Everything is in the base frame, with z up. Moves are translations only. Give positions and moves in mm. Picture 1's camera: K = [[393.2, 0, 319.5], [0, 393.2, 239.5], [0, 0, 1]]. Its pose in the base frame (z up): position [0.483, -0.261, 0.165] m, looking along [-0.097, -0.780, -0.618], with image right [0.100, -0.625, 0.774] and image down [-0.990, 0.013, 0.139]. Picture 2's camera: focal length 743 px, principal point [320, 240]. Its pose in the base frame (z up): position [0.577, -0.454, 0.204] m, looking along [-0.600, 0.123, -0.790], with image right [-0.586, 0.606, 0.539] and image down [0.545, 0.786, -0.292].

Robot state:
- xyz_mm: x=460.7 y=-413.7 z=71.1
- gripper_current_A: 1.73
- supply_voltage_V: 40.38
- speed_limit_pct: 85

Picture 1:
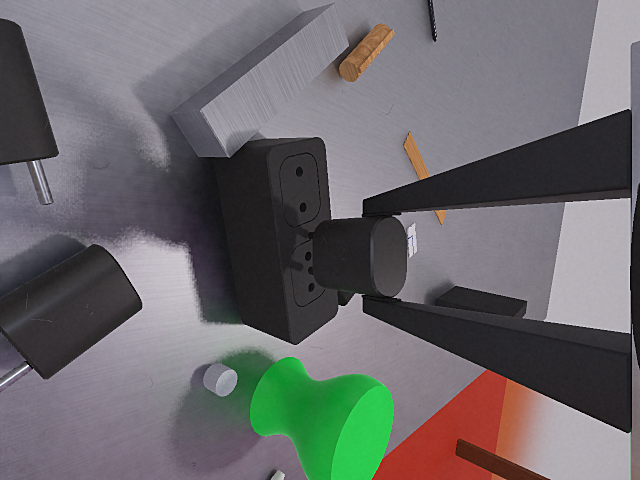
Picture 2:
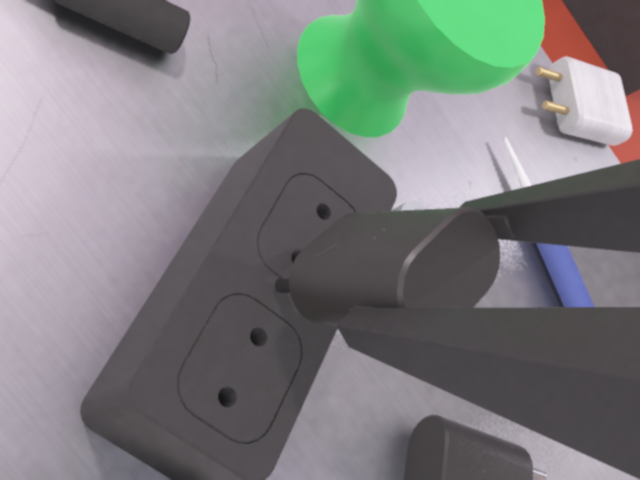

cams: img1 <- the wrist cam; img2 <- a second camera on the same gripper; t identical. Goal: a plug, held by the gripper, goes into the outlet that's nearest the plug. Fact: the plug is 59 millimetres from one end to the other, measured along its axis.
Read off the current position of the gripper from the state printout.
x=460.7 y=-413.7 z=71.1
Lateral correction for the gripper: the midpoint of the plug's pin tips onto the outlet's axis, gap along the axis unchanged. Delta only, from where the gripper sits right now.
x=-11.4 y=-4.4 z=0.0
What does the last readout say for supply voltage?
40.38 V
